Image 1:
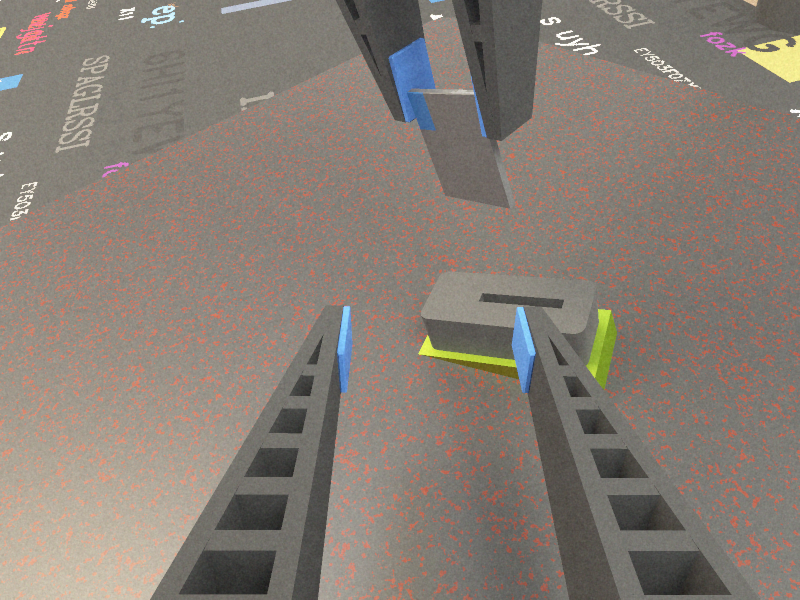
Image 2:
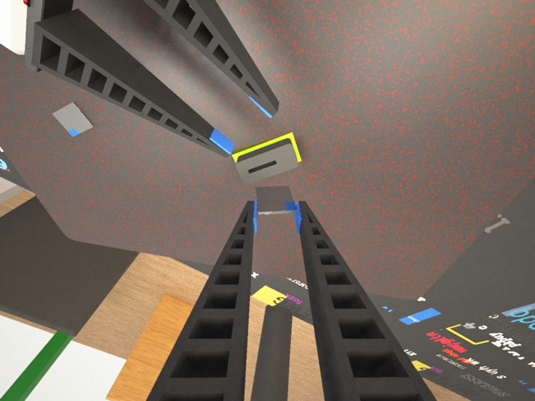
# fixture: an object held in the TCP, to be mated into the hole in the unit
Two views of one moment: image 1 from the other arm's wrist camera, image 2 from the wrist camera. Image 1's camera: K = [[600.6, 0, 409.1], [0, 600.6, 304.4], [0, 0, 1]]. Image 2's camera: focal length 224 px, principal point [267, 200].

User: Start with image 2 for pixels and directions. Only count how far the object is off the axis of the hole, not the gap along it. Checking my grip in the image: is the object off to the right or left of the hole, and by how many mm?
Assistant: Right, 7.8 mm

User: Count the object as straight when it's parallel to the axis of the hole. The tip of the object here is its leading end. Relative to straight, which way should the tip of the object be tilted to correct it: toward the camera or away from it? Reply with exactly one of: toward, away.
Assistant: toward

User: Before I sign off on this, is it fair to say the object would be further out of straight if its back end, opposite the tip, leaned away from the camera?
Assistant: No

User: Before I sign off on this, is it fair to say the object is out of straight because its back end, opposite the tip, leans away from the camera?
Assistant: No

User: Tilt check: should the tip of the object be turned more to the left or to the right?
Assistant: right

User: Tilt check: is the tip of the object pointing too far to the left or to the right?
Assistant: left

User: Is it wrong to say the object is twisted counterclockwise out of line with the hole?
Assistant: Yes

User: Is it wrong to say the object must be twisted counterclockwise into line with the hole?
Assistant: No

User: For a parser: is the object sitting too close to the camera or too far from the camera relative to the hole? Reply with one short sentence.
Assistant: It is too close to the camera.
